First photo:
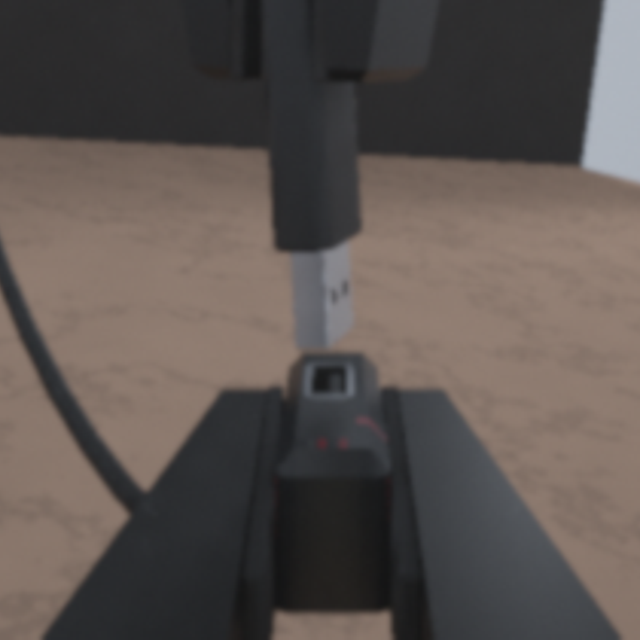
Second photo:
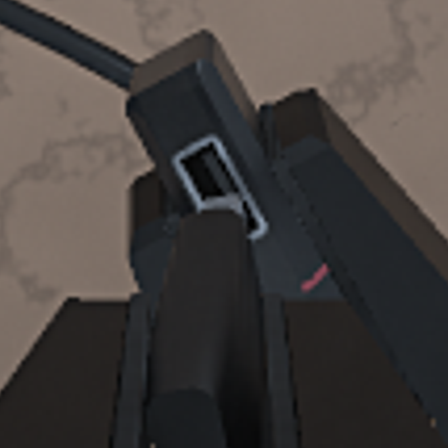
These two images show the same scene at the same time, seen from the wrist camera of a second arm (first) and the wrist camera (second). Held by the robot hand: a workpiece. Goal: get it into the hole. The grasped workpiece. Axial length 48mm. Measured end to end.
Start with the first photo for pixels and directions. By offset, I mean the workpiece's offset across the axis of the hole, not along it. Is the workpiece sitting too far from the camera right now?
No
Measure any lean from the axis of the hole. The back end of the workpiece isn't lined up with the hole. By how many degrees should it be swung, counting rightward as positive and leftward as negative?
+4°
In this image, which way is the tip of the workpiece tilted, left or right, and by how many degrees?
Right, 4 degrees
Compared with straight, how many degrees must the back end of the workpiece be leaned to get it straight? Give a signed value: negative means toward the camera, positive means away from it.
-2°
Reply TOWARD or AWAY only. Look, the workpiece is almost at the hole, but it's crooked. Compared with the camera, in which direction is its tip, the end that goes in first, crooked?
TOWARD
